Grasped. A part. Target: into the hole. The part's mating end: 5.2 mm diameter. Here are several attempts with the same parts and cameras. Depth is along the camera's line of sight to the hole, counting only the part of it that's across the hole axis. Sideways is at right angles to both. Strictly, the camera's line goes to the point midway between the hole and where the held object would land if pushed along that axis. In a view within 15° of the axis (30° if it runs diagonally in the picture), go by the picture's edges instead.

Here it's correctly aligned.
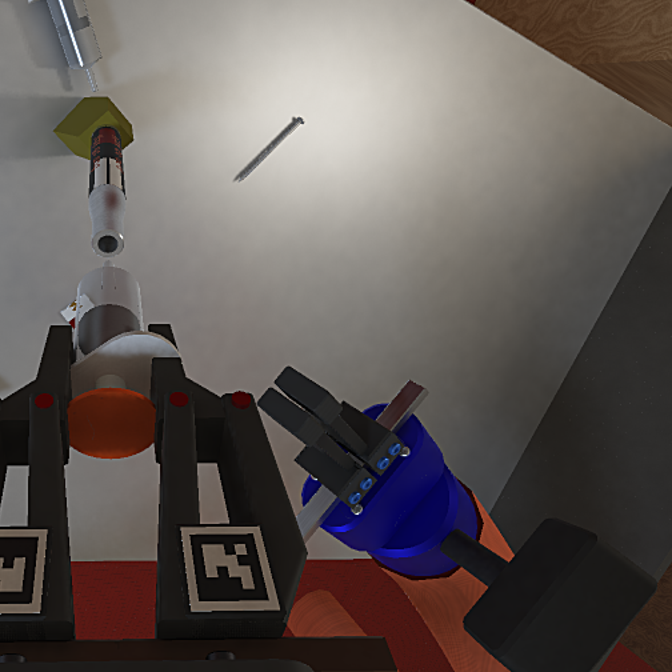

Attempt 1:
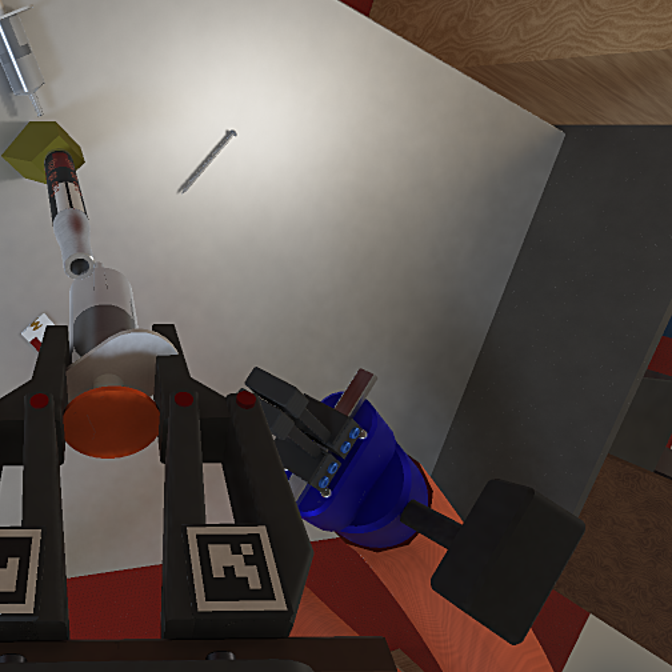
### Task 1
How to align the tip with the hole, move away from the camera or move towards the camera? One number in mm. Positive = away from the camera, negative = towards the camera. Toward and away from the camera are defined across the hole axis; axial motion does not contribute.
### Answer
9.8
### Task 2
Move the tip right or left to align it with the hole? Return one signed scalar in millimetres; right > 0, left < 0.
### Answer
-7.4

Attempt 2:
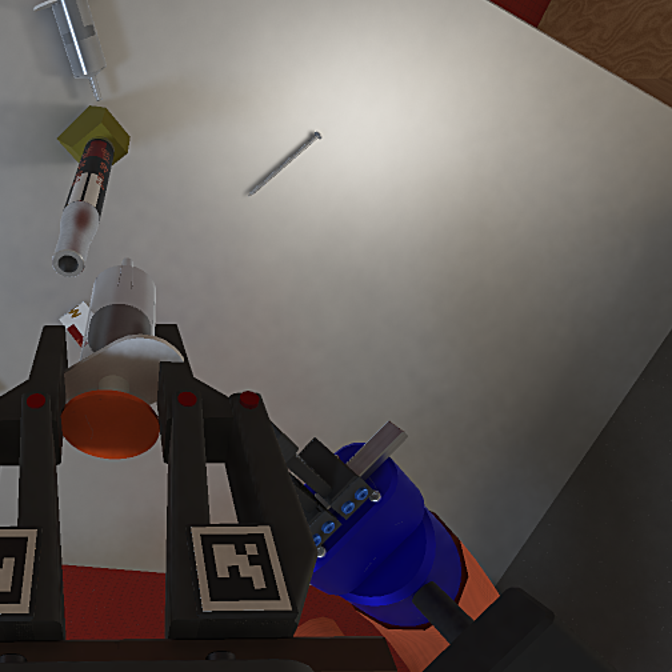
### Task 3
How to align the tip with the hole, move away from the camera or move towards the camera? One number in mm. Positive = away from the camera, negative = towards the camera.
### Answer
10.6
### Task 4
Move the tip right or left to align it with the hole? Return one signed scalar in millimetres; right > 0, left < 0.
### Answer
-22.4
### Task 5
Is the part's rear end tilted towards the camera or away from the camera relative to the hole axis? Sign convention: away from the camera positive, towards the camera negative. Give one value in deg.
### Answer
1

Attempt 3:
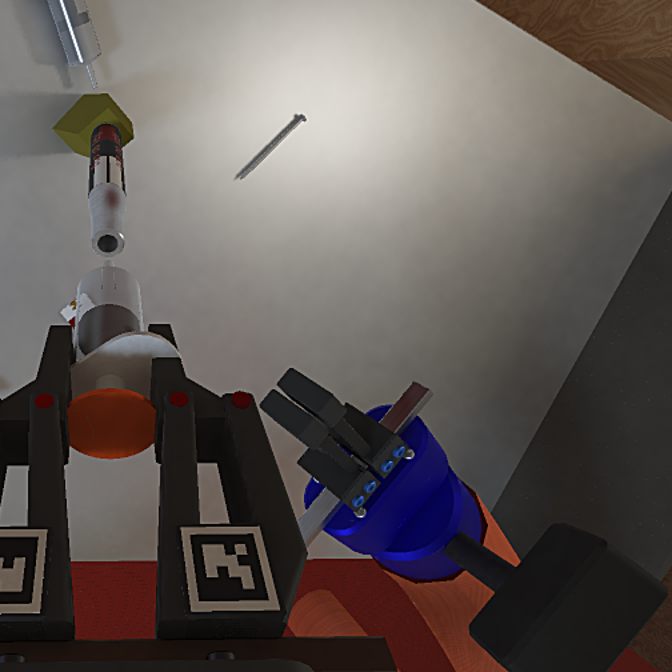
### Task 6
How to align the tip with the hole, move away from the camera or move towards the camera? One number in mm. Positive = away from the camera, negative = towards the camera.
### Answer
-1.8
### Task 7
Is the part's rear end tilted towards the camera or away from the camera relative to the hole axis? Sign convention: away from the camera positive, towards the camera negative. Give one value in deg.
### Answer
0

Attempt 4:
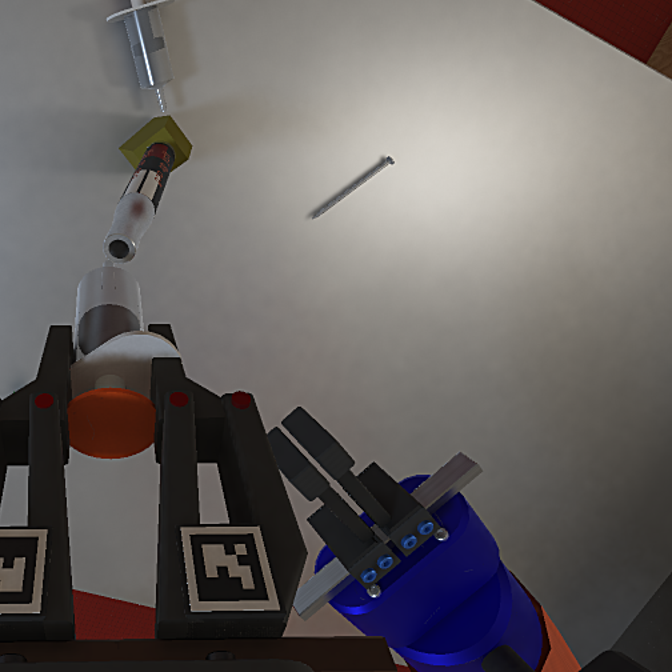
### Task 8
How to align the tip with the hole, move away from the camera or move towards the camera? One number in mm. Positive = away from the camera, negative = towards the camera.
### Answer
-3.3
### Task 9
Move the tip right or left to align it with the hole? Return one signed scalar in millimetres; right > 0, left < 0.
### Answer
1.2

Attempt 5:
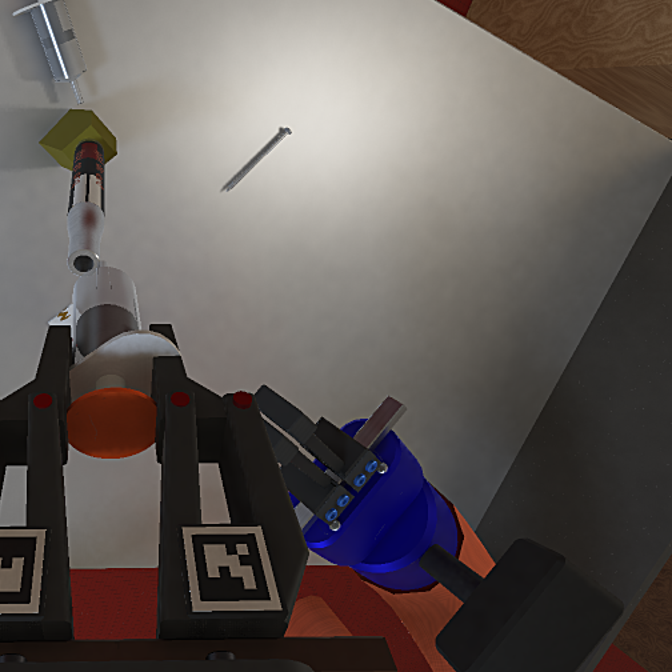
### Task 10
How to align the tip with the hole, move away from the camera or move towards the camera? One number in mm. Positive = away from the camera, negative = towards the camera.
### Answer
7.0
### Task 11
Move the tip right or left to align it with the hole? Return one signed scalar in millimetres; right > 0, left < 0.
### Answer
-7.3
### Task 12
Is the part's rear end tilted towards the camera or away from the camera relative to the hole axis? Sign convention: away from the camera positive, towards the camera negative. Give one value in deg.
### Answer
0

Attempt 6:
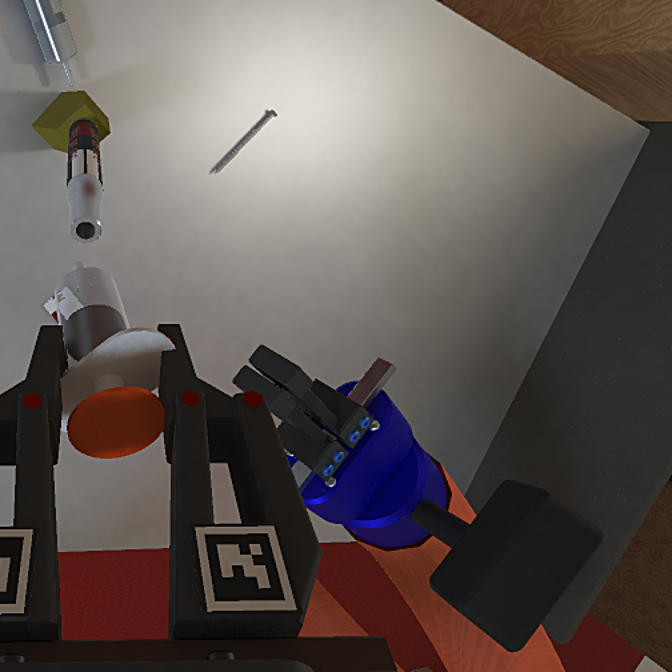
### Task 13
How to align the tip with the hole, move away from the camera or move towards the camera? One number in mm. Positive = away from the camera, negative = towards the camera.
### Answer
-0.8
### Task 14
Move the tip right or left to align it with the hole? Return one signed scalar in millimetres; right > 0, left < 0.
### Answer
2.7
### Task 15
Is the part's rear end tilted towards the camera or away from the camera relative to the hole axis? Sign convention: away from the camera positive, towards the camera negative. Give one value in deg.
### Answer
0

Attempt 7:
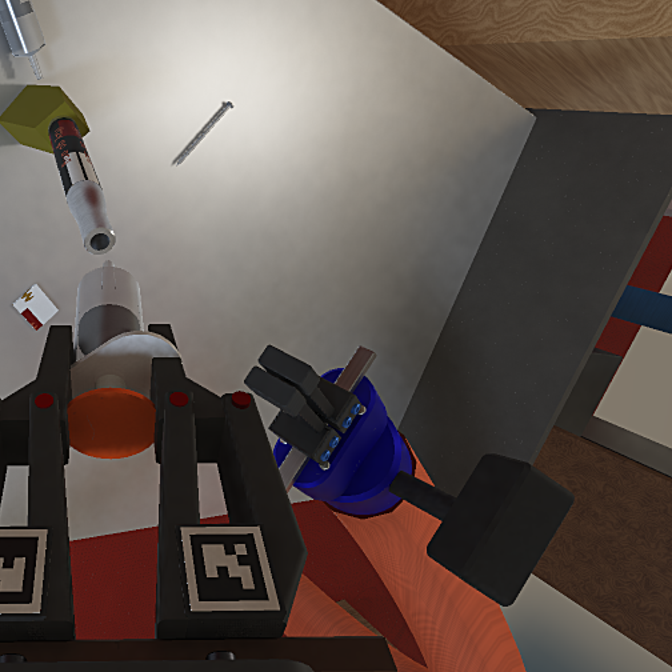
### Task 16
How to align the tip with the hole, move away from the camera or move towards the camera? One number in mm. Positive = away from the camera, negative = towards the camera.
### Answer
1.9
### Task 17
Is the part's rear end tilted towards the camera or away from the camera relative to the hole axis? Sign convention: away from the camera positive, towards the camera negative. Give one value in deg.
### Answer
-6
